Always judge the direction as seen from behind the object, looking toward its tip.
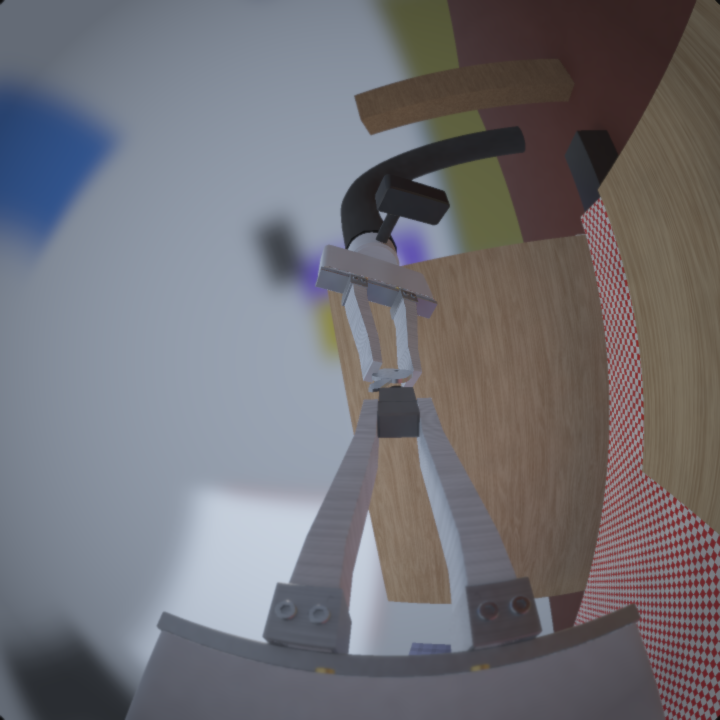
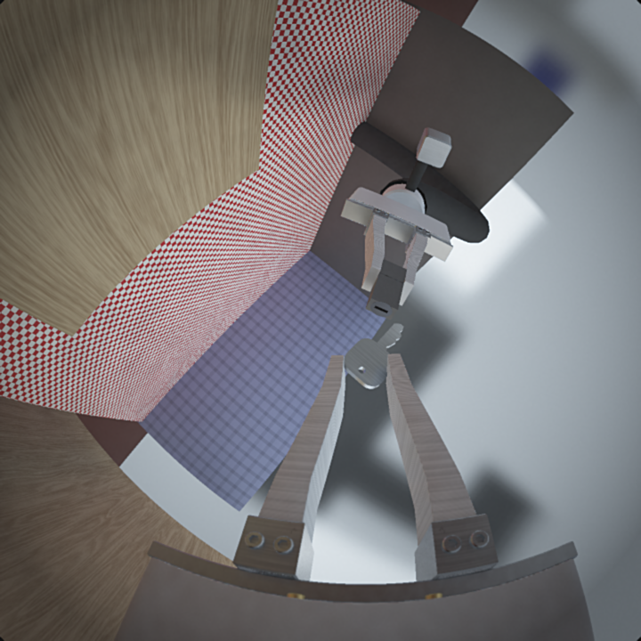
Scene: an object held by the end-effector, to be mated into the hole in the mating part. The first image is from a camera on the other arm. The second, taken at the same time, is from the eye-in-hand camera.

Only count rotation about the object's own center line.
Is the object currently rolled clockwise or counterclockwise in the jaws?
clockwise
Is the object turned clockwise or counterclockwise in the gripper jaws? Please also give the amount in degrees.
21° clockwise
